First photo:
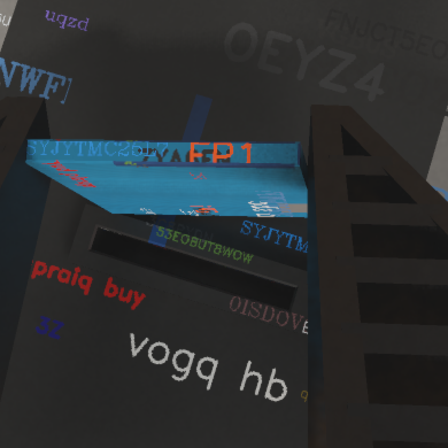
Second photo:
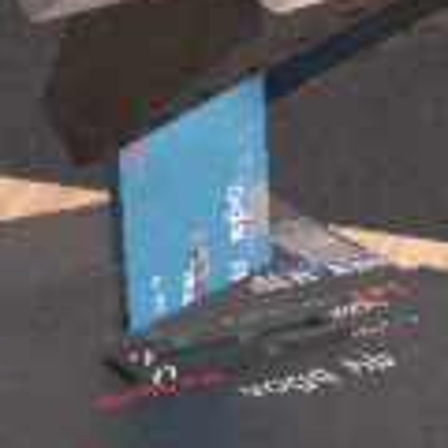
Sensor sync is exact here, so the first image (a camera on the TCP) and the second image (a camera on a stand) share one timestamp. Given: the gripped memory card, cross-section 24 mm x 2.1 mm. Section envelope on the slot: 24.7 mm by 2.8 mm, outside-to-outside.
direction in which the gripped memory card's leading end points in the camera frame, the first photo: [0.11, 0.17, 0.98]
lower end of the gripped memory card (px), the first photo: (213, 206)
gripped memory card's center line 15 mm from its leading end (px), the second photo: (188, 172)
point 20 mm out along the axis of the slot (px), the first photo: (175, 262)
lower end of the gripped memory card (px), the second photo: (195, 295)
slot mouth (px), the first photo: (192, 268)
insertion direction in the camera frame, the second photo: [-0.06, 0.92, 0.39]
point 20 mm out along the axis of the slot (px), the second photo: (237, 170)
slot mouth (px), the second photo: (228, 338)

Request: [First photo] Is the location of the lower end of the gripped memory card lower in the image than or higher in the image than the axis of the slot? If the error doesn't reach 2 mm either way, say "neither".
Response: higher

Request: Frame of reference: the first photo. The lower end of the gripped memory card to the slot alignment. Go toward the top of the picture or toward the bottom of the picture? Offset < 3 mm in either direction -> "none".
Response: down

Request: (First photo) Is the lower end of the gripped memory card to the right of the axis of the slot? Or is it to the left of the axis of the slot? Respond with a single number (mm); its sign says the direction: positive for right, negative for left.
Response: 2.6
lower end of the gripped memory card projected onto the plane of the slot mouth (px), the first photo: (214, 208)
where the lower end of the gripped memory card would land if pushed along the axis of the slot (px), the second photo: (195, 314)
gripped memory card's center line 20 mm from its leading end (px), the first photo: (184, 176)

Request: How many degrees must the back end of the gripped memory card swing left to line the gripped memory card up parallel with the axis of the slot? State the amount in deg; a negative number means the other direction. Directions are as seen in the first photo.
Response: -4.7

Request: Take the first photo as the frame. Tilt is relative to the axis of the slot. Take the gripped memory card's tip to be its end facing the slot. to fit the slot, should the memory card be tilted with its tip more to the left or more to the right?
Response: left

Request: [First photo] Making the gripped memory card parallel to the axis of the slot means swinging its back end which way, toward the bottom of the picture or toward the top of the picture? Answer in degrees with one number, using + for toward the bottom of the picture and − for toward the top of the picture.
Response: 3.3

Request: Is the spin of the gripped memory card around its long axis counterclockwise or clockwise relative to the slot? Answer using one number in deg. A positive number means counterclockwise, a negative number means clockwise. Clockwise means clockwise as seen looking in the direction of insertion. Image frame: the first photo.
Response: 15.2

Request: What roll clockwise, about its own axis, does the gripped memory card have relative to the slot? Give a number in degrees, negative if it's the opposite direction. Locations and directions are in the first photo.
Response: -15.2
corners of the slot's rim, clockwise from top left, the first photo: (97, 226), (295, 287), (288, 310), (90, 249)
